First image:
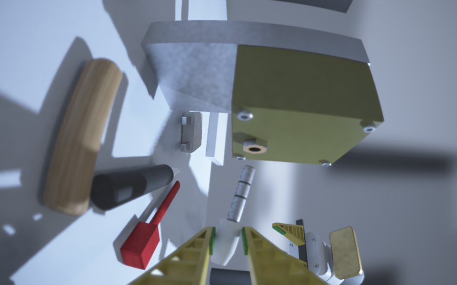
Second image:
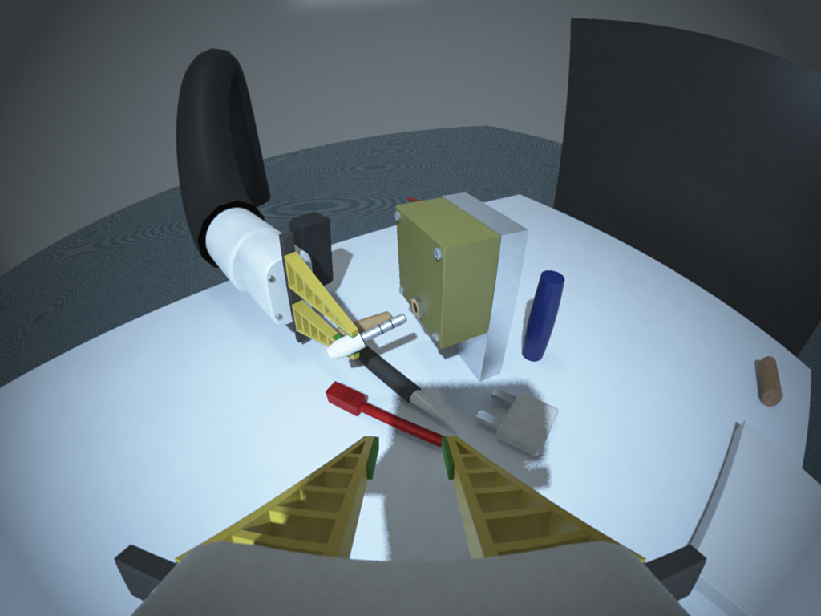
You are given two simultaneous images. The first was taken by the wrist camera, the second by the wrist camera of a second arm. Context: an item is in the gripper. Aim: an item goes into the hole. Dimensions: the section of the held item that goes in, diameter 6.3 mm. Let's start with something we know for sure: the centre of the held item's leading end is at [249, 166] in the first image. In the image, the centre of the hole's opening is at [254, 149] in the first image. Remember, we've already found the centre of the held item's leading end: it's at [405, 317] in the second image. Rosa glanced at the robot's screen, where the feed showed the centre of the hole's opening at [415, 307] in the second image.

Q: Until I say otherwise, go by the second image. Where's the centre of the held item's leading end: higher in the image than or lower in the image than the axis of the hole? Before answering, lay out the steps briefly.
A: Tip at [405, 317], hole at [415, 307]
Gap along the axis ≈ 8.5 mm
Pushed straight in, it lands at [417, 313]
Its miss has a component of 6.3 px down in the image
Scale that way ≈ 1.59 px/mm
Offset = 6.3 / 1.59 = 4.0 mm
So: Lower
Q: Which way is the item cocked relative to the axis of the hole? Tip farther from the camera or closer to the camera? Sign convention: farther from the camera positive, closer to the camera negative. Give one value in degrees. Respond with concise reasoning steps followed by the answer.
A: If it were straight, the item would be seen about 74° from end-on
It's seen about 83° from end-on
Its back end leans 83 - 74 = 9° farther from the camera, so its tip points closer to the camera
So: -9
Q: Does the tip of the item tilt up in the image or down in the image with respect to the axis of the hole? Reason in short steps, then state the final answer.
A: Tip at [405, 317]
50 mm back along its center line: [332, 352]
If it were straight, that would be at [327, 340]
The difference has a component of 13.7 px down in the image
At about 1.67 px/mm, that's 13.7 / 1.67 = 8.2 mm
Its back end leans asin(8.2 / 50) = 9° that way, so its tip points up in the image
So: Up
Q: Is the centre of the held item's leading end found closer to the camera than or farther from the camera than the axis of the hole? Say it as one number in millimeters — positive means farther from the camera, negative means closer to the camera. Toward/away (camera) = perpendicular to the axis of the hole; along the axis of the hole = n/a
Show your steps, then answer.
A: The second image: tip at [405, 317], hole at [415, 307]
The first image: tip at [249, 166], hole at [254, 149]
Let g be the gap along the axis, d the offset away from the second image's camera, and s the offset downward in the second image
s ≈ 3.9 mm
In the second image it looks 7.5 mm out along the axis: 0.95 g + 0.31 d = 7.5
In the first image it looks -2.1 mm across the axis (right is positive): -0.6 d - 0.8 s = -2.1
Solving: g = 8.4 mm, d = -1.7 mm
So: -1.7
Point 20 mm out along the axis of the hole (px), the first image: [252, 187]
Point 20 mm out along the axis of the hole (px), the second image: [385, 316]
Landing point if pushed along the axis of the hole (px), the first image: [250, 151]
